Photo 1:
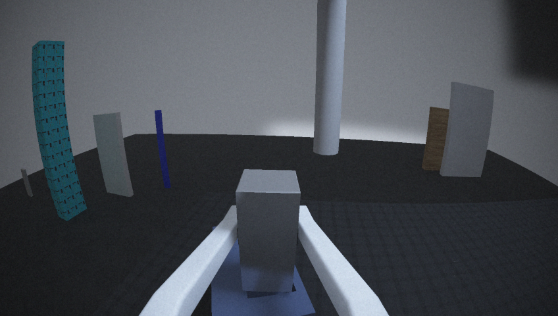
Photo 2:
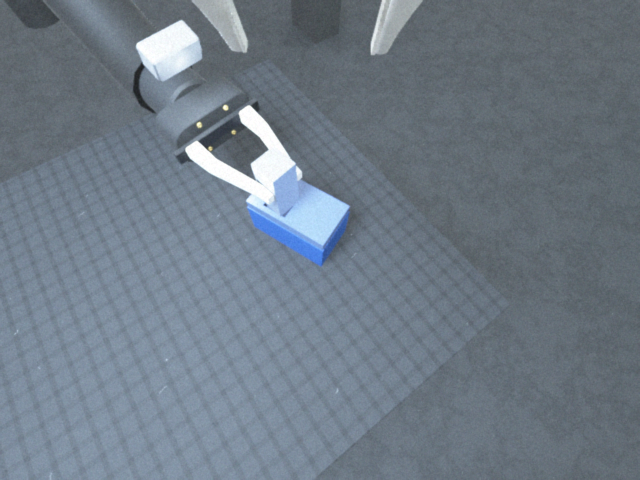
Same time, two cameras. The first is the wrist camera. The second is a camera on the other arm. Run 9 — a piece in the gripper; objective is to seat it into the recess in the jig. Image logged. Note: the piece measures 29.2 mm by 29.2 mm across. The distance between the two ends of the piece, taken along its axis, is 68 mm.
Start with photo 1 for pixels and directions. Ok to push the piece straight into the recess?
Not yet. Turn the piece 12 deg counterclockwise, as seen from its back end. Then guide it straight in.
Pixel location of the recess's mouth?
[267, 278]
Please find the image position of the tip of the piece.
[267, 275]
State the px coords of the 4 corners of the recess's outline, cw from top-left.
[242, 265], [284, 260], [296, 291], [247, 298]
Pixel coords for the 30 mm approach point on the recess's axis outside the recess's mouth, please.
[266, 243]
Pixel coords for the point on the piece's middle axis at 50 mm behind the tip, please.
[268, 210]
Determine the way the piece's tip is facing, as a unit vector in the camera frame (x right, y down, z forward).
[-0.02, 0.96, 0.29]
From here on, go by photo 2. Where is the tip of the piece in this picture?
[281, 200]
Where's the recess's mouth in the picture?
[281, 201]
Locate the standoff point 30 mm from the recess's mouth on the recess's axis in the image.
[278, 186]
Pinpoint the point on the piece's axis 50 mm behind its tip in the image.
[275, 174]
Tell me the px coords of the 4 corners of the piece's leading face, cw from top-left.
[263, 200], [281, 185], [298, 200], [280, 216]
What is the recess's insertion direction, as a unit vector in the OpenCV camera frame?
[0.00, 0.40, 0.91]
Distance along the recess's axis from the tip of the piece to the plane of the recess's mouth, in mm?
2.3 mm
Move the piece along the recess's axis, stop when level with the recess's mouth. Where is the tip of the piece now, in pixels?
[281, 201]
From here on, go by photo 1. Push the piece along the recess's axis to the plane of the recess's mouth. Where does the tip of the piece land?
[267, 277]
